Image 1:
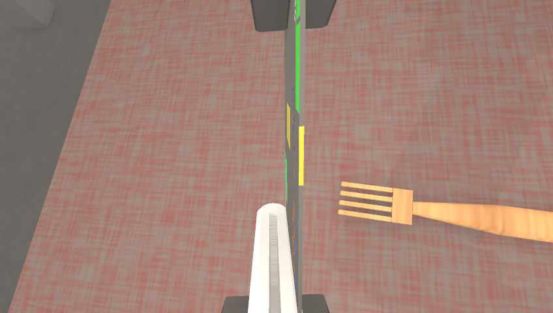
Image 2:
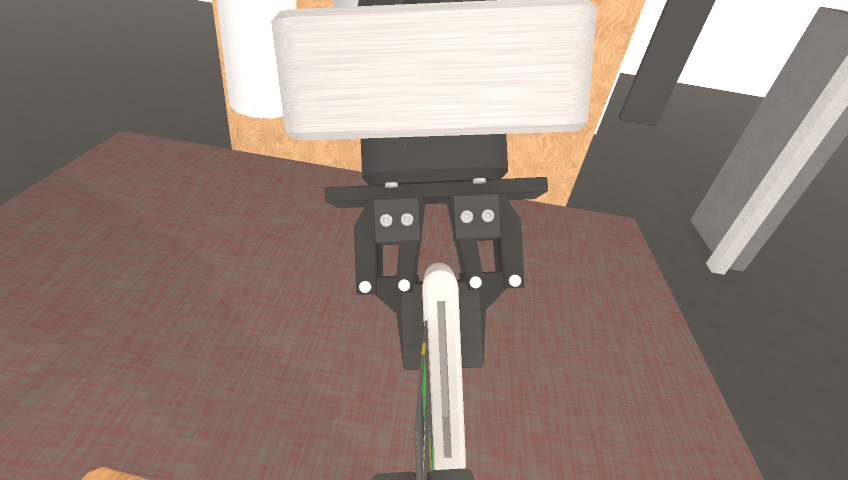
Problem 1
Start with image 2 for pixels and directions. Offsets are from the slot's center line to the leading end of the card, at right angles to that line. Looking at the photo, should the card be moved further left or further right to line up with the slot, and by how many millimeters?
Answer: Further right, 5.3 mm
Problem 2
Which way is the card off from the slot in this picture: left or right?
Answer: left
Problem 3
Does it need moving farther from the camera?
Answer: No.
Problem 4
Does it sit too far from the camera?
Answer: Yes.
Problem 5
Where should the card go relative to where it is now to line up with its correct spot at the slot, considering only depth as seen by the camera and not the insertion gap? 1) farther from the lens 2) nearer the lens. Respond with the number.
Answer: 2
